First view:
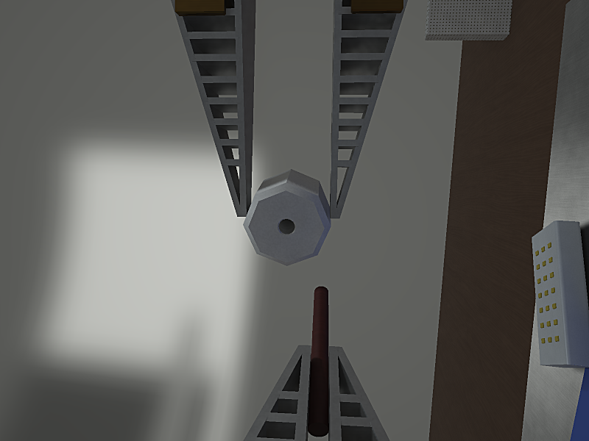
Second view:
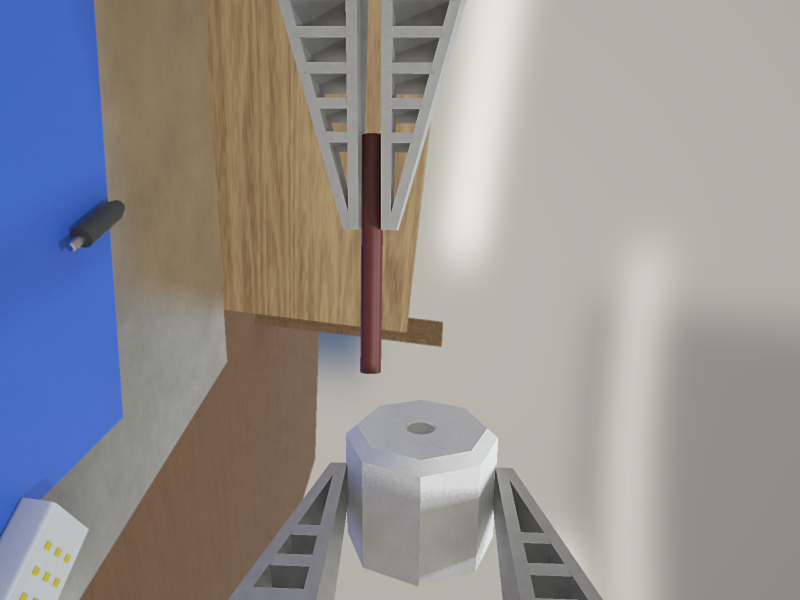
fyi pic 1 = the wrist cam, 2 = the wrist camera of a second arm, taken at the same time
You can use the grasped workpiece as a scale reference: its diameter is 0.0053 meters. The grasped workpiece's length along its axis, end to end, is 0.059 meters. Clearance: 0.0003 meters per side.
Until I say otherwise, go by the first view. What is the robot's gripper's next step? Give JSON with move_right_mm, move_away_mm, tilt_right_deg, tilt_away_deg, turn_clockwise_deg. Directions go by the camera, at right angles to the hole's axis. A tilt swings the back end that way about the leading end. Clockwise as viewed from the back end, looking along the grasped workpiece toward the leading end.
{"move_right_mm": -15.4, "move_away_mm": -23.2, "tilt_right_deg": -1, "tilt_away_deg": -8, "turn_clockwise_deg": 0}
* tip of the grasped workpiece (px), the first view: (321, 292)
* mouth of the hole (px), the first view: (286, 227)
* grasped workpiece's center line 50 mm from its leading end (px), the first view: (318, 401)
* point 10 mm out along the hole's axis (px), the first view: (284, 236)
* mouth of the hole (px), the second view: (420, 427)
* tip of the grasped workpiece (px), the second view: (370, 371)
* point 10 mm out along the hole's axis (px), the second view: (421, 383)
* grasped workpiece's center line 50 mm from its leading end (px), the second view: (372, 171)
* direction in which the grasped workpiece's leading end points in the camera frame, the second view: [-0.02, 0.99, 0.12]
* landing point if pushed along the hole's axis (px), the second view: (370, 381)
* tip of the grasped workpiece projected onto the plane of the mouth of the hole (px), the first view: (321, 288)
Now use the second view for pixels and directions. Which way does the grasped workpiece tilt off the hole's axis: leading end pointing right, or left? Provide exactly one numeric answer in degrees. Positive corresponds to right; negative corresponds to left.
-1
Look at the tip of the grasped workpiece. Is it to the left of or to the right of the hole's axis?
left
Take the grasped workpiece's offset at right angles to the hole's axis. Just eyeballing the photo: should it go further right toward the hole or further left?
It should go further right.
